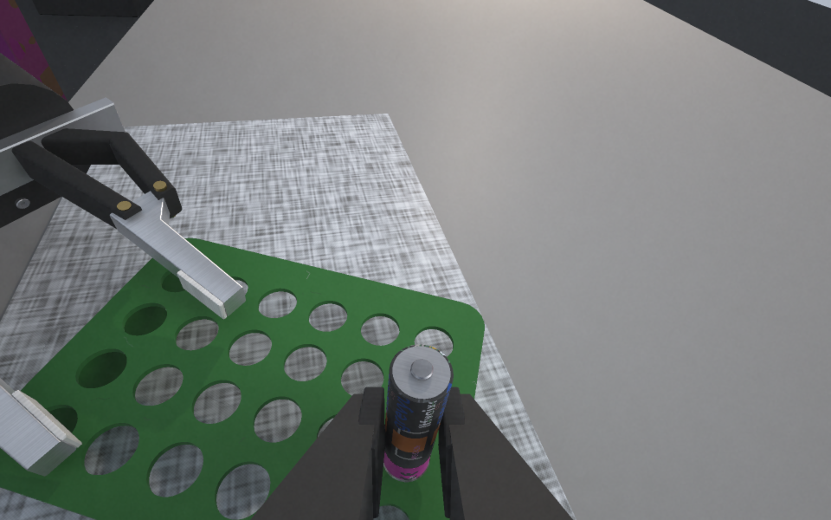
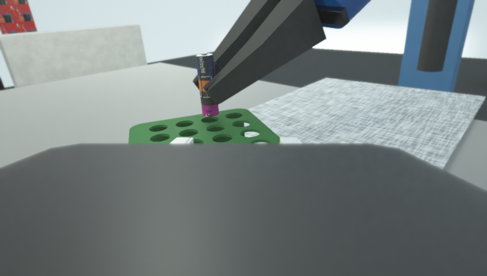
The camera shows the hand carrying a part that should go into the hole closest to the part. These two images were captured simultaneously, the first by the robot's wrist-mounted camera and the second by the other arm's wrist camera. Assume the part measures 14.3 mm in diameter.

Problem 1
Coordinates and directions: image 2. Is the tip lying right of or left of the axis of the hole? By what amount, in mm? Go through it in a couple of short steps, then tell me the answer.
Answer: Tip at (210,114), hole at (209,119)
Gap along the axis ≈ 4.6 mm
Pushed straight in, it lands at (211,119)
Its miss has a component of 1.7 px right
Scale that way ≈ 1.16 px/mm
Offset = 1.7 / 1.16 = 1.5 mm
So: Right, 1.5 mm
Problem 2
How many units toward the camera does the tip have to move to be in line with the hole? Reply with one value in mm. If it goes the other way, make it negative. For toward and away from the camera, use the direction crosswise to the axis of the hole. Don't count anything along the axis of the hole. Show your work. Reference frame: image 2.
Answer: Image 2: tip at (210,114), hole at (209,119)
Image 1: tip at (406,455), hole at (406,455)
Let g be the gap along the axis, d the offset away from image 2's camera, and s the offset to the right in image 2
s ≈ 1.4 mm
In image 2 it looks 4.4 mm out along the axis: 0.94 g + 0.34 d = 4.4
In image 1 it looks 0.0 mm across the axis (right is positive): 0.97 d - 0.24 s = 0.0
Solving: g = 4.6 mm, d = 0.3 mm
So: 0.3
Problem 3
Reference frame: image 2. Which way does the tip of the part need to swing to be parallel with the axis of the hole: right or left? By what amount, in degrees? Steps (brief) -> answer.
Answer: Tip at (210,114)
50 mm back along its center line: (204,54)
If it were straight, that would be at (204,54)
The difference has a component of 0.1 px left
At about 1.26 px/mm, that's 0.1 / 1.26 = 0.1 mm
Its rear end leans asin(0.1 / 50) = 0° that way
So: 0 degrees
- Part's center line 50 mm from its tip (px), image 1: (421,371)
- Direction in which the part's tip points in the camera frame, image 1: [-0.08, 0.70, 0.71]
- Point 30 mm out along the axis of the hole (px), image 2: (206,85)
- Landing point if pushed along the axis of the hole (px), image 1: (405,460)
